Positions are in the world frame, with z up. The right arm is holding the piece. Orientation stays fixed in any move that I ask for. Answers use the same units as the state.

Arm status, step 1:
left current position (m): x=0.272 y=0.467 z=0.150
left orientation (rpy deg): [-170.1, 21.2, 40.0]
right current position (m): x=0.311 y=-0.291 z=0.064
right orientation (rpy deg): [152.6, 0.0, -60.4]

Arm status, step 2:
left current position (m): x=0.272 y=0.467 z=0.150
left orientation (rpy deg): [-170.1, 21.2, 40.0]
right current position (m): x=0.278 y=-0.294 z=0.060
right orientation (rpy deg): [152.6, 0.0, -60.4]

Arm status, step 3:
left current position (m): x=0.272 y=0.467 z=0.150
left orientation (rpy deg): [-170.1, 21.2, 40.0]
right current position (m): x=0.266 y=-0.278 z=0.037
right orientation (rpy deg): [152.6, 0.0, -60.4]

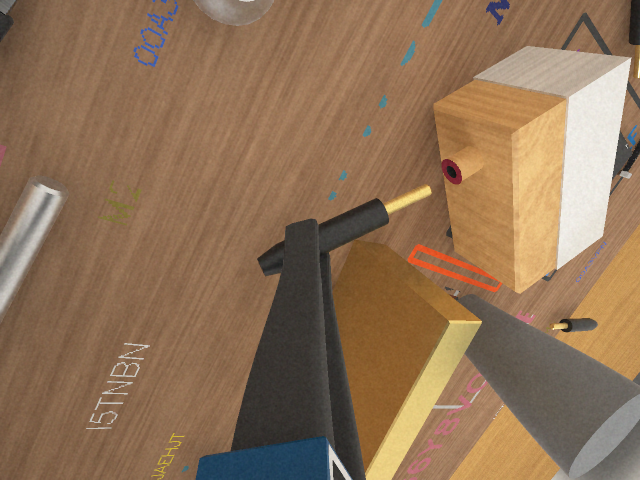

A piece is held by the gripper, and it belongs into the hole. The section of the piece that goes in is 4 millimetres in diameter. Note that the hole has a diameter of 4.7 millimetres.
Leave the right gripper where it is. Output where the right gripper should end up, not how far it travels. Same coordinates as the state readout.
x=0.266 y=-0.278 z=0.037

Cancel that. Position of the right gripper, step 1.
x=0.311 y=-0.291 z=0.064
